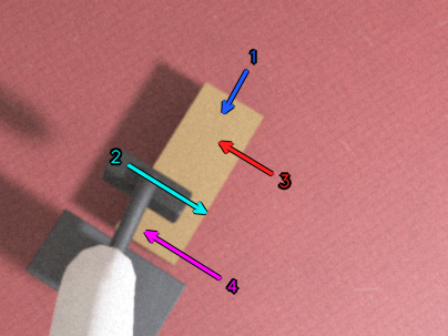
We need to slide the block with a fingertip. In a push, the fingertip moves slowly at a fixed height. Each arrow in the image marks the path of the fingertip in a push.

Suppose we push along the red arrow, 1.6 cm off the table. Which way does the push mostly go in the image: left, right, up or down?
left

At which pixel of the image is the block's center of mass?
(189, 174)

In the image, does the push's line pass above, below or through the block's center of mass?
Above it

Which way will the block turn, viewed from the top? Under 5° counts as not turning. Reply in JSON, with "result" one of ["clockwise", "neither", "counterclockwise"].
{"result": "counterclockwise"}
